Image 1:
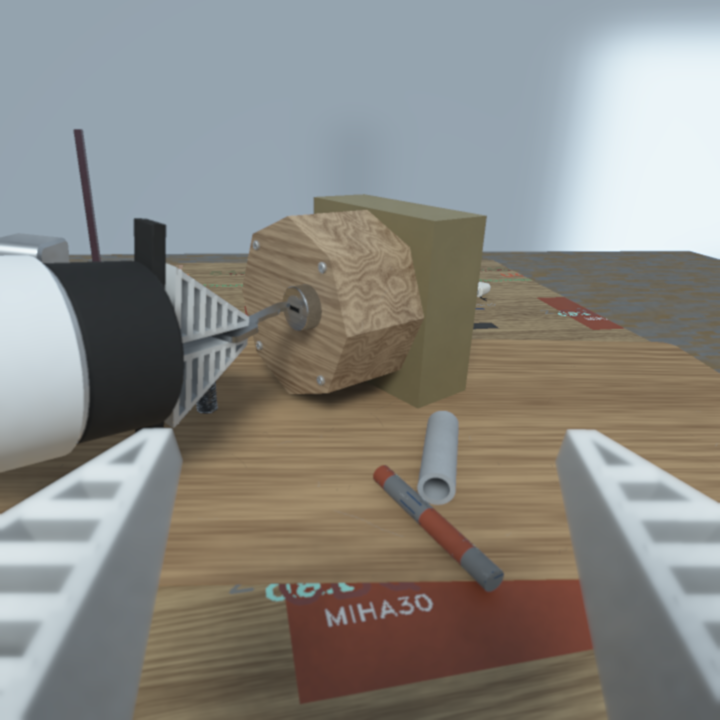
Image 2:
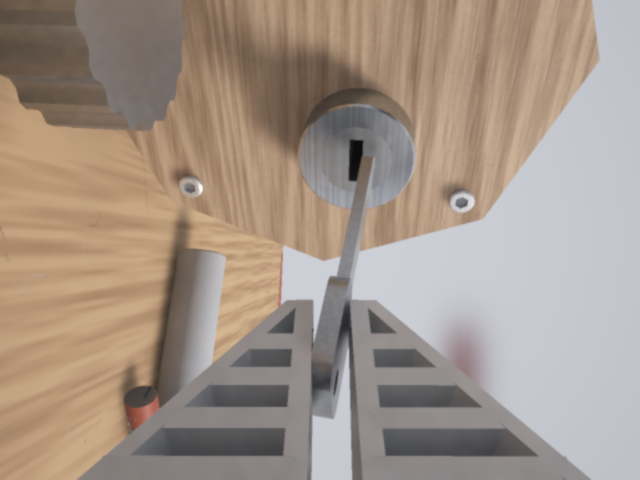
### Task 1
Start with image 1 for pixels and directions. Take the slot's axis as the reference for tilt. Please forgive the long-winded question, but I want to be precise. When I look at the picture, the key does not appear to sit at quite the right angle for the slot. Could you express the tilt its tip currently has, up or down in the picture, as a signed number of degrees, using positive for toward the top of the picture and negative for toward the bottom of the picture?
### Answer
+11°

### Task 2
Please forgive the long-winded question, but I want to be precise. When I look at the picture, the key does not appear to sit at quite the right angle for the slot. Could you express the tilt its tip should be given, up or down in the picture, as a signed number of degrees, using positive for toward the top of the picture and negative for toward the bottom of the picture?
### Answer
-11°

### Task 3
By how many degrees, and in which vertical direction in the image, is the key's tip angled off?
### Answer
11° up

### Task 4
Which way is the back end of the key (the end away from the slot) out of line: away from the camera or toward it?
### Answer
Toward it

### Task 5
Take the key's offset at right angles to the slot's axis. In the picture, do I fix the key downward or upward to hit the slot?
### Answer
Fix it downward in the picture.
